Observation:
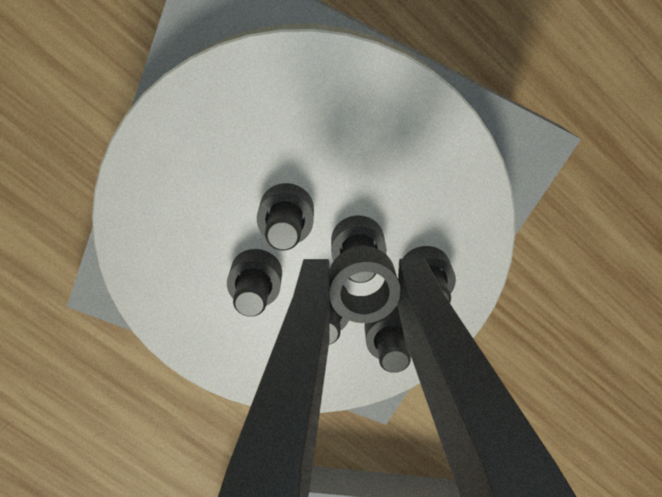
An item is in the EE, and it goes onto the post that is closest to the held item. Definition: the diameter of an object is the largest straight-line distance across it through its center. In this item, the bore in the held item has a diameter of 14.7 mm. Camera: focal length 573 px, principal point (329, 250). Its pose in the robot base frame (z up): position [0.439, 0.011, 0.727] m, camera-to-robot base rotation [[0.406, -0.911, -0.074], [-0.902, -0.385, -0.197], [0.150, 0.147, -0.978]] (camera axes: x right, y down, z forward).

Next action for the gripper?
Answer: Move the item 10 mm to the far side. Then guide it straight on.
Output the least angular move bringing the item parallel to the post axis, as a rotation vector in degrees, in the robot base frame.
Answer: [-1, -1, -1]
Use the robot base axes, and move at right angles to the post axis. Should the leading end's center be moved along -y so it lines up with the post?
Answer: yes
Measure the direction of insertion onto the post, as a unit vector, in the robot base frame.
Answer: [0.33, 0.00, -0.94]
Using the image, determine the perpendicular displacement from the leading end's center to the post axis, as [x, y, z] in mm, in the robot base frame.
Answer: [-7.6, -5.2, -2.7]
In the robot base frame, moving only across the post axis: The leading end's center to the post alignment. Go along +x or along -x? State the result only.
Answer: -x
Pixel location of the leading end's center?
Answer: (361, 275)
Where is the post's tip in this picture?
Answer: (361, 269)
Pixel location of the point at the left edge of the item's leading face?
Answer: (328, 280)
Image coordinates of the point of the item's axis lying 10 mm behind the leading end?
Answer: (364, 291)
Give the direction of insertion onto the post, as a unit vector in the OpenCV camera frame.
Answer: [-0.01, -0.44, 0.90]
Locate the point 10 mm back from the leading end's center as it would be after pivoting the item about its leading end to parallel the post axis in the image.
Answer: (363, 291)
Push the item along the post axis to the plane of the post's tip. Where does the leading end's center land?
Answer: (358, 245)
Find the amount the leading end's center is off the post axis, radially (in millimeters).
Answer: 10 mm
